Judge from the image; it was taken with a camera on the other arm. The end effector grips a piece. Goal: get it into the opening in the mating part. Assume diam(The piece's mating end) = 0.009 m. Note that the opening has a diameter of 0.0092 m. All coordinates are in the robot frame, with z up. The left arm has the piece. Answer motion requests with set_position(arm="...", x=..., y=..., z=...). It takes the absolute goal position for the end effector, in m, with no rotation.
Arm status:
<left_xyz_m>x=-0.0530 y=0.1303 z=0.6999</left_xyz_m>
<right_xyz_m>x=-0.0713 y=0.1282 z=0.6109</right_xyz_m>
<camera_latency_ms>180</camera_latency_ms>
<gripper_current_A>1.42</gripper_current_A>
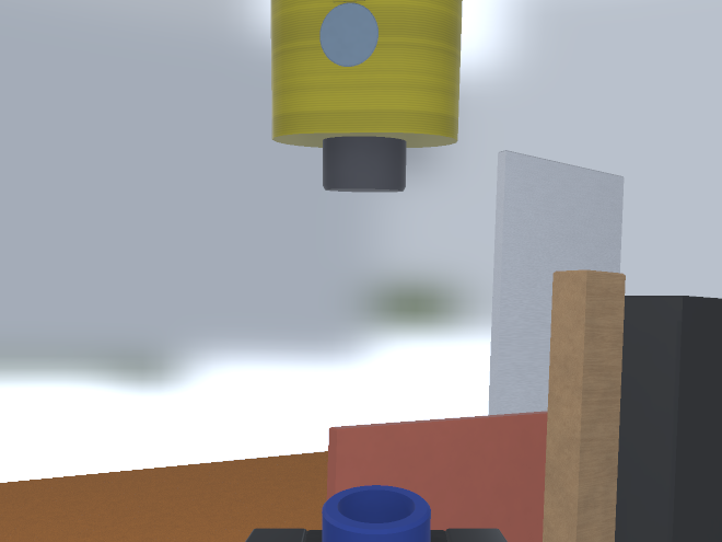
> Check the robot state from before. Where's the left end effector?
x=-0.0530 y=0.1303 z=0.6999

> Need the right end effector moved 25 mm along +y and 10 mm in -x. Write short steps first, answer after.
Now at x=-0.0713 y=0.1282 z=0.6109
Move by x=-0.0100 y=0.0250 z=0.0000
x: -0.0713 - 0.0100 = -0.0813
y: 0.1282 + 0.0250 = 0.1532
z: 0.6109 + 0.0000 = 0.6109
Final answer: set_position(arm="right", x=-0.0813, y=0.1532, z=0.6109)
